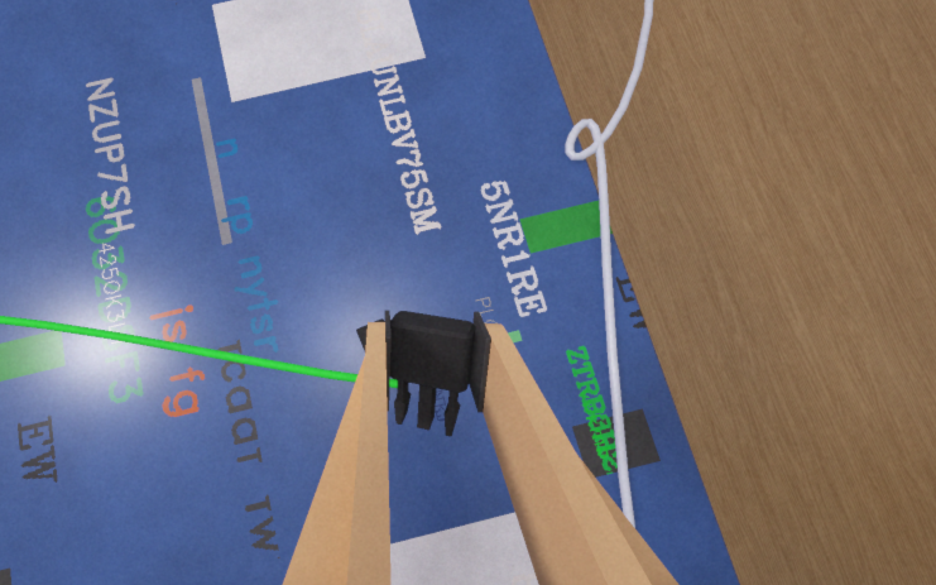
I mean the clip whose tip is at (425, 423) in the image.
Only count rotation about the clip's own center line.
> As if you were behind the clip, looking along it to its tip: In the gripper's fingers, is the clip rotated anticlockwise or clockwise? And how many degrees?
19° clockwise
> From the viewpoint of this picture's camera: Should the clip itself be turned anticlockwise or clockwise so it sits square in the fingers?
Anticlockwise
